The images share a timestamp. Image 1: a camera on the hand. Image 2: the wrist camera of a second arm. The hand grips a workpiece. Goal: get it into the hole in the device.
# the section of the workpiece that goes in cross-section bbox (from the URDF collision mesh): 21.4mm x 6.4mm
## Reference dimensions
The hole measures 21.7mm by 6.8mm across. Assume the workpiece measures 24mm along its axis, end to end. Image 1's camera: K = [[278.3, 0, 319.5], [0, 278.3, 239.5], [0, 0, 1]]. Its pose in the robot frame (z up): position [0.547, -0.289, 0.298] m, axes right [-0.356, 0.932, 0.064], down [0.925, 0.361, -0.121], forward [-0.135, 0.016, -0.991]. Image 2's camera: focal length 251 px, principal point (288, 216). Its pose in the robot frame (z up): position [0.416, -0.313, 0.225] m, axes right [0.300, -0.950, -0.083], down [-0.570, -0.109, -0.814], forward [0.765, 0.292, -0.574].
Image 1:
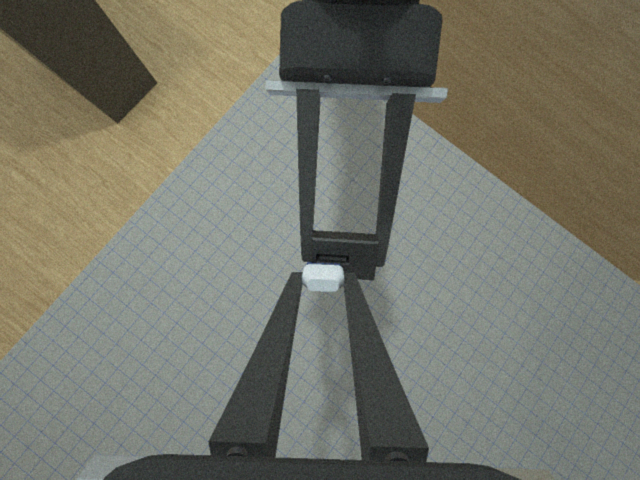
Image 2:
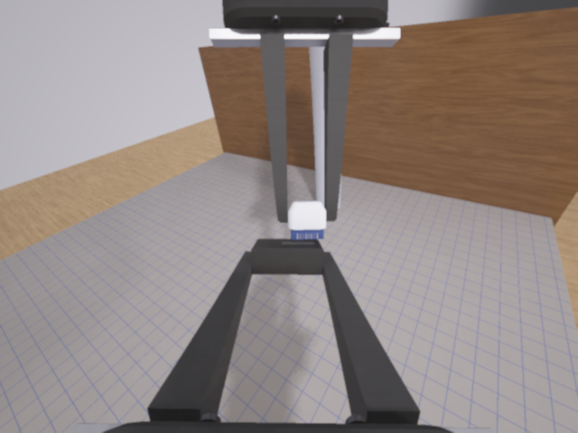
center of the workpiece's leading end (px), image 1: (323, 267)
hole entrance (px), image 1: (332, 259)
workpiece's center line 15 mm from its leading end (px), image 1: (323, 278)
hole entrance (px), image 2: (298, 243)
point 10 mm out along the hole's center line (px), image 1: (332, 266)
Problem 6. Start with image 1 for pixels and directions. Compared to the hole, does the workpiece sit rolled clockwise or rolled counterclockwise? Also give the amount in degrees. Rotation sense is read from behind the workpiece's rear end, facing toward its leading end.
1 degree counterclockwise
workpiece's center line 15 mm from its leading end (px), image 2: (306, 215)
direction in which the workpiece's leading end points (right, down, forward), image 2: [0.02, 0.99, 0.16]
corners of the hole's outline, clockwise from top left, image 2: (281, 241), (315, 242), (316, 244), (281, 244)
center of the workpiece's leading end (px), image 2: (307, 238)
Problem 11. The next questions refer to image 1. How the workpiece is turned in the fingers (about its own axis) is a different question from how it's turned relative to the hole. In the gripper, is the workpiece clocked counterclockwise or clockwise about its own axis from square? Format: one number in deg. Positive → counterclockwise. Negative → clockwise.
-1
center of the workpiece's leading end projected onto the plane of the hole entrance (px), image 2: (307, 241)
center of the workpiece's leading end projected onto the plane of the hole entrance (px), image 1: (323, 266)
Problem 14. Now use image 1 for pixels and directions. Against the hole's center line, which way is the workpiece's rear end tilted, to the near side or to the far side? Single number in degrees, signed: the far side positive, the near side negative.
-2
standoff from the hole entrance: 0.2 cm
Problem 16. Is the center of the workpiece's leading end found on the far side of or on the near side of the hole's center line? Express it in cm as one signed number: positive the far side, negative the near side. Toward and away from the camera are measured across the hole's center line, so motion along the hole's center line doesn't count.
+0.5
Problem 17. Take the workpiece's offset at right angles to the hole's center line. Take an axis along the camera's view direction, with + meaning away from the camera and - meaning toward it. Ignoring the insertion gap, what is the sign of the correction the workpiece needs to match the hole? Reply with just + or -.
-
